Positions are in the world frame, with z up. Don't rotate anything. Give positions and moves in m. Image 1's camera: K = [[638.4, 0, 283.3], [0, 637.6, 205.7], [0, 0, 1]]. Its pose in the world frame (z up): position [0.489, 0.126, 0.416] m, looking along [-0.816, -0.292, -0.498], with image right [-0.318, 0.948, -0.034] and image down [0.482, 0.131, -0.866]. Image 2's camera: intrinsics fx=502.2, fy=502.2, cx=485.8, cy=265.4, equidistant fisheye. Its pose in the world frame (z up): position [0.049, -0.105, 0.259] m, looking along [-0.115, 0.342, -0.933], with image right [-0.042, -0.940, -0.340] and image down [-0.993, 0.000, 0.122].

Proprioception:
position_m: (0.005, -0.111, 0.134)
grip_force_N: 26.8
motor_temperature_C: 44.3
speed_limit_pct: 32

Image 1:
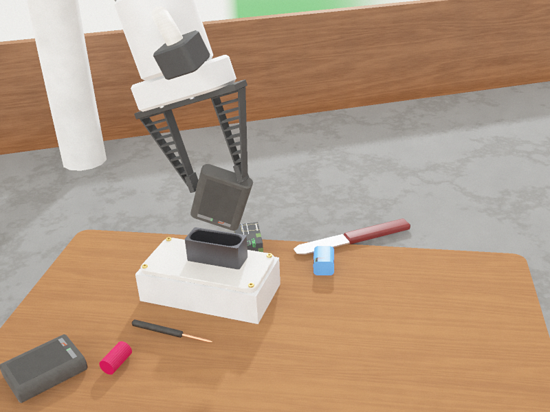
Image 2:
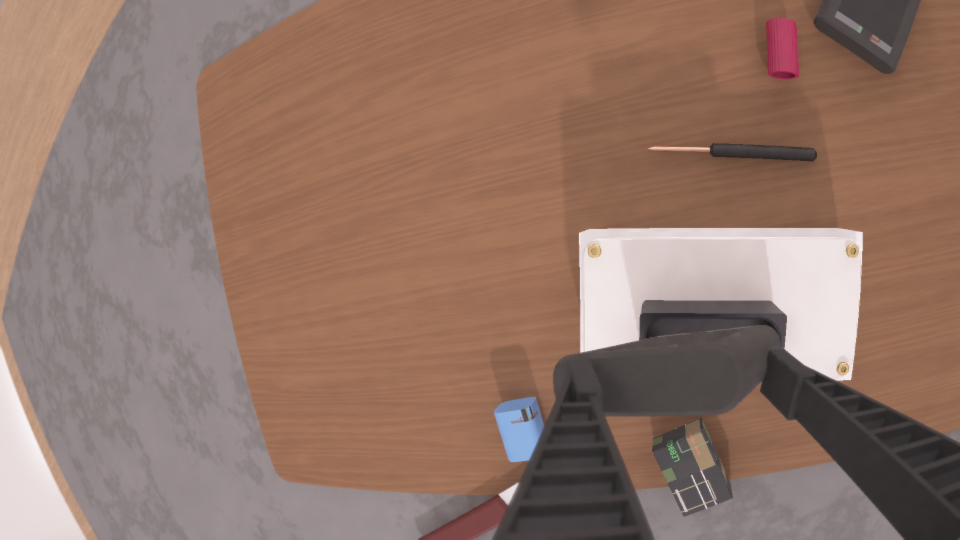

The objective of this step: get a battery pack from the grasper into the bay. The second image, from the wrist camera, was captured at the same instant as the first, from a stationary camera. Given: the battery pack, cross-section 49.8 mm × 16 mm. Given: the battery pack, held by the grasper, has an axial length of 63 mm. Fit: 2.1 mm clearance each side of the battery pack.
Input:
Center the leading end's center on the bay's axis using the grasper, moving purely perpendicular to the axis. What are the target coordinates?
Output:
(0.001, -0.114, 0.134)
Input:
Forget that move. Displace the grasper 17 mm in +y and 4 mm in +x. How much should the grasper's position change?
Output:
(0.004, 0.017, 0.000)
